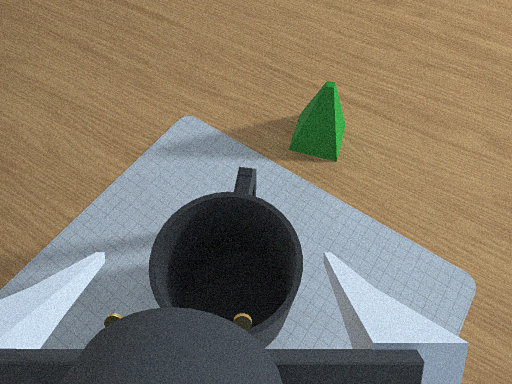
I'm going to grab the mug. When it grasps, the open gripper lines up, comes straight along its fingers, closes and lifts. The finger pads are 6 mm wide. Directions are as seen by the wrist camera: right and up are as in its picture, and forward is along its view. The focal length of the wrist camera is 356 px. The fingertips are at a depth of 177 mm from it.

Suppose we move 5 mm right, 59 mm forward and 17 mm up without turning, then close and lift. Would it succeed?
Yes.

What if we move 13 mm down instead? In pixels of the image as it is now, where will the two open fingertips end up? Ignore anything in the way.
(104, 283) and (323, 283)

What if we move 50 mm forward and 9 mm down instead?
(138, 256) and (308, 257)

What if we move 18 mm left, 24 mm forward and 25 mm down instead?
(90, 293) and (283, 293)
